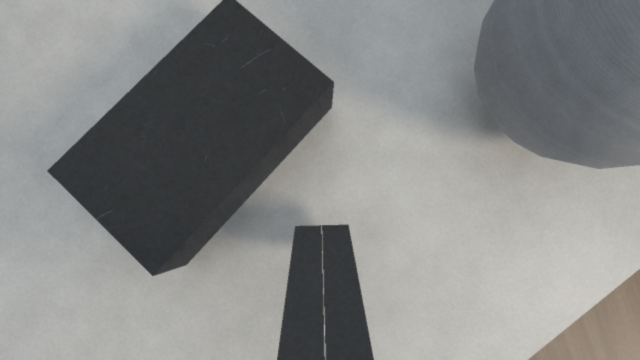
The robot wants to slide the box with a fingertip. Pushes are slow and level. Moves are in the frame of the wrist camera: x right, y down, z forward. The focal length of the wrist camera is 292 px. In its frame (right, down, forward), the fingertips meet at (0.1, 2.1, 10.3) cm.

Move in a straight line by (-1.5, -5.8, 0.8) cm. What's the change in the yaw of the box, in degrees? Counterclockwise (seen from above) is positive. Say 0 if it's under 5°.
31

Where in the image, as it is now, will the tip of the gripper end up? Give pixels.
(281, 81)

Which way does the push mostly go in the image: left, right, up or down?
up

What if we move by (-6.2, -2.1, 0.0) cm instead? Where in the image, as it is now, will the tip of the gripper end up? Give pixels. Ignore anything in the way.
(145, 178)
